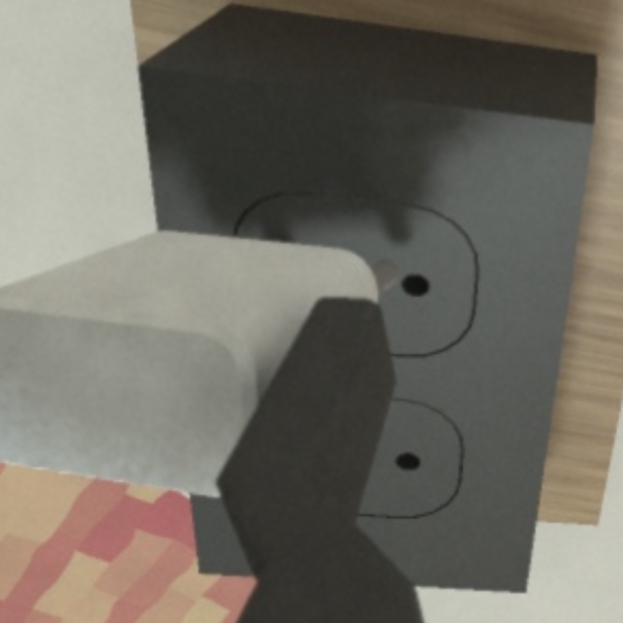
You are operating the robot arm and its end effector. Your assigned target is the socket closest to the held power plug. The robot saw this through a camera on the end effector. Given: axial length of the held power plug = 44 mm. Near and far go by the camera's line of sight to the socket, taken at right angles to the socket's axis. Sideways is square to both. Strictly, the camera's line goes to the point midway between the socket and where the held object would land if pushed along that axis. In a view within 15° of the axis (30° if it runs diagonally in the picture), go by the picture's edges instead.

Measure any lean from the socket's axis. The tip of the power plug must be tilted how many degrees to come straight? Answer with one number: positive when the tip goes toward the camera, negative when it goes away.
+8°
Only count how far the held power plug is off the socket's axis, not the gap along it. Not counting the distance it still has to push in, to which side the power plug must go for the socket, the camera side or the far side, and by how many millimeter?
To the far side, 4.1 mm.
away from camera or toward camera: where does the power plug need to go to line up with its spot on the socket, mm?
away from camera, 4.1 mm
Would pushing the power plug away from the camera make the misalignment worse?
No
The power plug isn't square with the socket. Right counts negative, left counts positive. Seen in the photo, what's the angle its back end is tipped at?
19°
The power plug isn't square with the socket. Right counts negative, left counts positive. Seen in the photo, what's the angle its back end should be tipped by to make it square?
-19°
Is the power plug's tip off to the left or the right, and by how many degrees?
The right, 19°
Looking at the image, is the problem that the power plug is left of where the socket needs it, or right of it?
It's left of it.
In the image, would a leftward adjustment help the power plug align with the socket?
No
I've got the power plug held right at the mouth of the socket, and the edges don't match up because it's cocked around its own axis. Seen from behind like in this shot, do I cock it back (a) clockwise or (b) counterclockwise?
a
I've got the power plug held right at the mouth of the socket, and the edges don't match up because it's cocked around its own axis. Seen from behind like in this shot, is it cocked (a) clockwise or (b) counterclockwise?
b
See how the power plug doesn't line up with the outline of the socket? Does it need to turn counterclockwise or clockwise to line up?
clockwise
